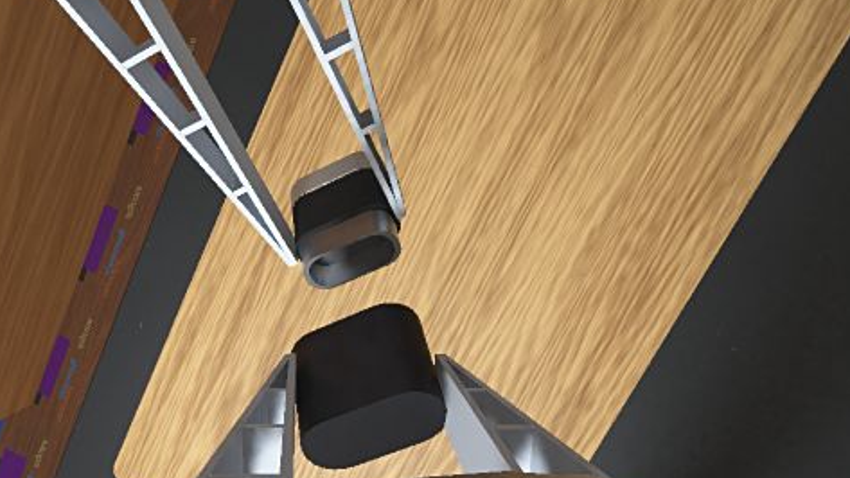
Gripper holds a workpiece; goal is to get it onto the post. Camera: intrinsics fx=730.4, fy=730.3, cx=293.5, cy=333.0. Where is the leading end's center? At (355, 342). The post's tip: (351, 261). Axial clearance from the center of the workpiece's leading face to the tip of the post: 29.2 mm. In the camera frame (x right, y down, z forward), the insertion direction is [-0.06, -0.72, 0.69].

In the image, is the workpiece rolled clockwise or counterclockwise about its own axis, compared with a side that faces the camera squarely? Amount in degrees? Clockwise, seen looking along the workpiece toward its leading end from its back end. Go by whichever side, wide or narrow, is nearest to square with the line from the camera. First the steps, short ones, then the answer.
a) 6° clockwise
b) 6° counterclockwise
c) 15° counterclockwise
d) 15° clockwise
Across its leading end, its midline runs from (295, 366) to (418, 316)
Square to the camera, that would run from (290, 355) to (422, 328)
So it's rolled about 15° counterclockwise
=> c

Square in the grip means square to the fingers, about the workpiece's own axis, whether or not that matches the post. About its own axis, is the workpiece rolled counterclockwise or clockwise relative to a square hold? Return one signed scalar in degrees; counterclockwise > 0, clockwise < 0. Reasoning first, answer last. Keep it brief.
Across its leading end, its midline runs from (295, 366) to (418, 316)
Square in the fingers, that would run from (288, 346) to (422, 337)
So it's rolled about 26° counterclockwise
=> +26

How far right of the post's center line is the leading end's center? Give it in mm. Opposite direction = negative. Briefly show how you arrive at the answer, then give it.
Leading end at (355, 342), post at (351, 261)
Gap along the axis ≈ 29.2 mm
Pushed straight on, it lands at (343, 267)
Its miss has a component of 8.8 px left
Scale that way ≈ 3.55 px/mm
Offset = 8.8 / 3.55 = 2.5 mm
=> -2.5

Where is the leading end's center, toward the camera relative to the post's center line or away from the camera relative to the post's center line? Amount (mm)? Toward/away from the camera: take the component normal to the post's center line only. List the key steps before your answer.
Leading end at (355, 342), post at (351, 261)
Gap along the axis ≈ 29.2 mm
Pushed straight on, it lands at (343, 267)
Its miss has a component of 4.4 px away from the camera
Scale that way ≈ 2.67 px/mm
Offset = 4.4 / 2.67 = 1.6 mm
=> away, 1.6 mm

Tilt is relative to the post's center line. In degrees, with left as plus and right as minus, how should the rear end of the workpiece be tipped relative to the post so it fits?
+2°

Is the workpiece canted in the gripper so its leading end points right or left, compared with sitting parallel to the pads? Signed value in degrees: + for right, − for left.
-5

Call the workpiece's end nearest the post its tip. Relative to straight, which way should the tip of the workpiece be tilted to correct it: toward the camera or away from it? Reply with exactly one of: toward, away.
toward

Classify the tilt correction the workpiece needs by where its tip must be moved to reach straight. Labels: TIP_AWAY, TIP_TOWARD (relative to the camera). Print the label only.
TIP_TOWARD

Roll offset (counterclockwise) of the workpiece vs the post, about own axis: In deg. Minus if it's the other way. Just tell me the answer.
-1

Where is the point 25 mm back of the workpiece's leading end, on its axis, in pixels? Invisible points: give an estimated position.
(370, 417)

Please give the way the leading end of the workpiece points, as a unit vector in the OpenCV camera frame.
[-0.08, -0.68, 0.73]

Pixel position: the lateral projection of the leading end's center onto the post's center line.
(364, 336)
